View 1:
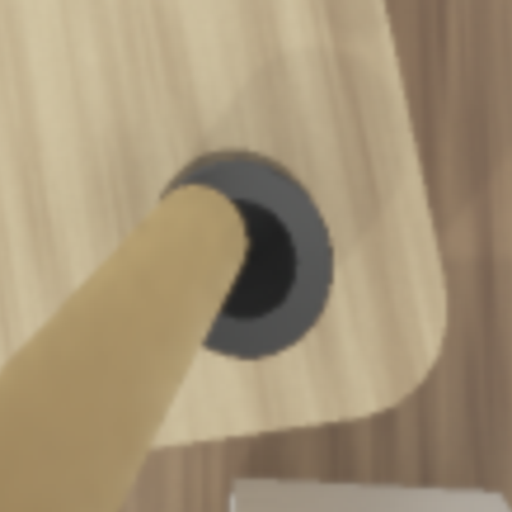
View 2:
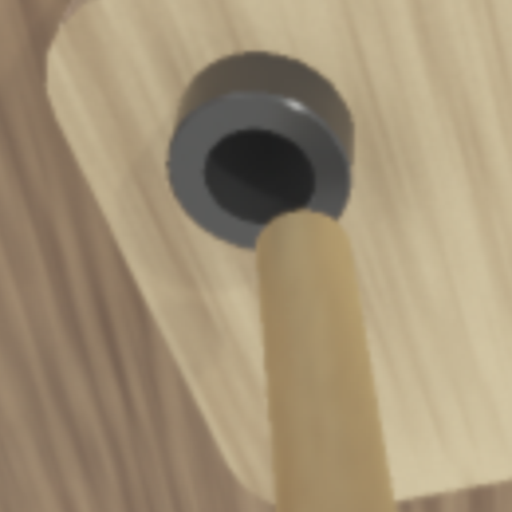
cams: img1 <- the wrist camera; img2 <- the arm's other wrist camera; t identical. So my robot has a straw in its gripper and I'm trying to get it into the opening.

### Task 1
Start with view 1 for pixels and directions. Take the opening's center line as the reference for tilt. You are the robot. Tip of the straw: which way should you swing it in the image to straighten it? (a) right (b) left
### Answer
b

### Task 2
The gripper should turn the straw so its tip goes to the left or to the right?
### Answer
So the tip goes to the left.

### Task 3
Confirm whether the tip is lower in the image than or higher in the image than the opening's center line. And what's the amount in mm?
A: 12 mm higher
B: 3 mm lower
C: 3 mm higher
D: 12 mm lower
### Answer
C

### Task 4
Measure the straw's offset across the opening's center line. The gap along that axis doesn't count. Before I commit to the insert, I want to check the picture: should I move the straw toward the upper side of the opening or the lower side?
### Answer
Move it toward the lower side in the picture.

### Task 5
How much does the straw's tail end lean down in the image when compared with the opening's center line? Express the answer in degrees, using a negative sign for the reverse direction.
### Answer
-0.5
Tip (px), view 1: (197, 237)
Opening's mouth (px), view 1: (241, 259)
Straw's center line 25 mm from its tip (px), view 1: (163, 286)
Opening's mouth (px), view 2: (259, 177)
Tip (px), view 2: (304, 252)
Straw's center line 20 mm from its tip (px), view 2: (319, 375)
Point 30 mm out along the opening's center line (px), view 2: (230, 355)
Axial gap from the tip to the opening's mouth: 9 mm
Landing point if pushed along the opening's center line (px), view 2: (309, 203)
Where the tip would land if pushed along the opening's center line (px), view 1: (195, 222)

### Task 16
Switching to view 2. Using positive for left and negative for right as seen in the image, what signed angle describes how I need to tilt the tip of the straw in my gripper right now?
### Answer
-7.3°

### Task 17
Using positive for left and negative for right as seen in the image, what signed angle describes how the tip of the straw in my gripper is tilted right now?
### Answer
7.3°

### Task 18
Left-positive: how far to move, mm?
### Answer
5 mm

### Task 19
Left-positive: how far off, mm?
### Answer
-5 mm
